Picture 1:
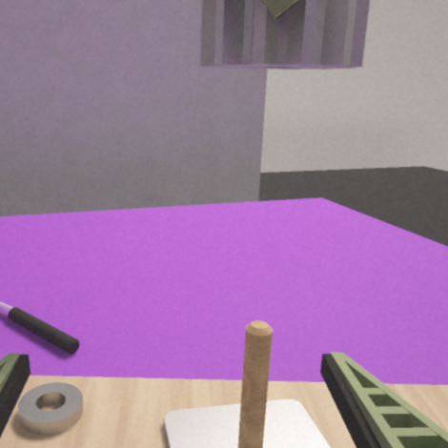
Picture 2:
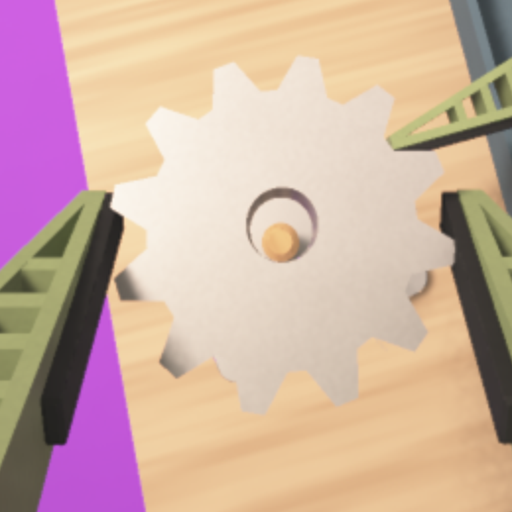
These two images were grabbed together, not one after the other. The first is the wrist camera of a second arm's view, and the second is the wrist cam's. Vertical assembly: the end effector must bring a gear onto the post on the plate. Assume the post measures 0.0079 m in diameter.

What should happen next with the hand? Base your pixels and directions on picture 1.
It's lined up and straight, so slide it straight on.
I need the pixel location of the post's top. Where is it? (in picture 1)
[259, 324]
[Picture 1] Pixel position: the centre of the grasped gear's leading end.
[278, 67]
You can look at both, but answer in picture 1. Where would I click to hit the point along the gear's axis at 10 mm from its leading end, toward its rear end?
[281, 23]
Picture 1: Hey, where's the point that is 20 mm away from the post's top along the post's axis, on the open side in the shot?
[264, 260]
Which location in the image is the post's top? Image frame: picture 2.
[280, 242]
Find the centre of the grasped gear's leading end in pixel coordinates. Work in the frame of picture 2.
[281, 229]
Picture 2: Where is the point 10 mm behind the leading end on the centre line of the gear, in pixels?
[281, 227]
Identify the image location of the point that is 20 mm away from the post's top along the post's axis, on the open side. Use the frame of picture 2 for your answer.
[280, 239]
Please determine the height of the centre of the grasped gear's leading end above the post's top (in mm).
71.4
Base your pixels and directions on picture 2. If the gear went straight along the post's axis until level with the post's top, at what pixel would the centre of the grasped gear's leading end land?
[280, 242]
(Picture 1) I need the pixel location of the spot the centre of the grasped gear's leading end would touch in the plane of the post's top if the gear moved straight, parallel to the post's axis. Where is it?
[259, 324]
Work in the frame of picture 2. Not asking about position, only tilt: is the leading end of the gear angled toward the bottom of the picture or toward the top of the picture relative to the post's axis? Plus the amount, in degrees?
0°
